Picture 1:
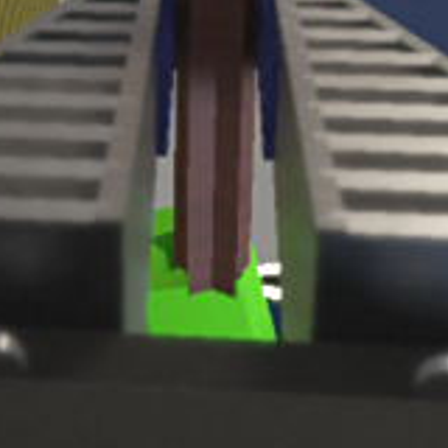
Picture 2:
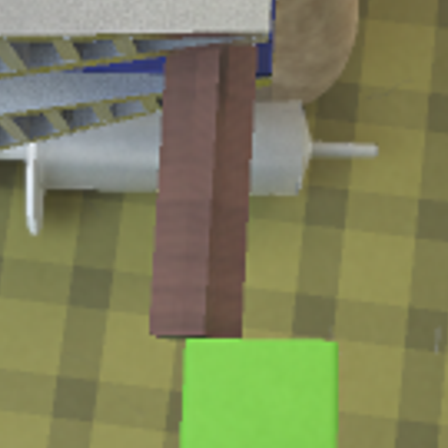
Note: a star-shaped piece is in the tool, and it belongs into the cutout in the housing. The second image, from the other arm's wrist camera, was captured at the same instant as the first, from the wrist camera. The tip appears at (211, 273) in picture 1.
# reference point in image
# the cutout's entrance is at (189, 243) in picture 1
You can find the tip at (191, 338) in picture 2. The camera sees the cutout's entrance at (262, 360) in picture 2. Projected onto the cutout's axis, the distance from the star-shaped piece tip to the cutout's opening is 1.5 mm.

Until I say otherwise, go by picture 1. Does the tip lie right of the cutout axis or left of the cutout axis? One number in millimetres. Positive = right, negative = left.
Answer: 2.1
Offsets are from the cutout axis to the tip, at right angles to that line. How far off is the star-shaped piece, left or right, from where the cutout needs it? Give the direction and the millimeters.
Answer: 2.1 mm right
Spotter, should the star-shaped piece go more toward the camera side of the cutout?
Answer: No
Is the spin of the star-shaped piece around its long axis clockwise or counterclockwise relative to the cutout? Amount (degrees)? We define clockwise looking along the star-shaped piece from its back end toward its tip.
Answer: 0°
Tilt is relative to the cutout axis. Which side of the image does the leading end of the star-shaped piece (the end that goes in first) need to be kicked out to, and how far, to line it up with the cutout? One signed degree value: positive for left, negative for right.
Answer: -13°
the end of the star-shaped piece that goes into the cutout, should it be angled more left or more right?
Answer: right
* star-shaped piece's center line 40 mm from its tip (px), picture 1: (216, 45)
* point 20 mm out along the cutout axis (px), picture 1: (161, 143)
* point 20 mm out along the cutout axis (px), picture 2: (265, 214)
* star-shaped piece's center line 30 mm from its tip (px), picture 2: (205, 102)
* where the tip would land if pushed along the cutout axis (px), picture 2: (191, 349)
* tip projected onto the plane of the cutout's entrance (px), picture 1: (213, 281)
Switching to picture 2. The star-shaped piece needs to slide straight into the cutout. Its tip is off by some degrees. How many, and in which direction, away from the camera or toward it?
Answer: 13 degrees, away from the camera.
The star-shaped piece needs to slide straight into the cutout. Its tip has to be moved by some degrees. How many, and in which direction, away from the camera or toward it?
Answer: 13 degrees, toward the camera.
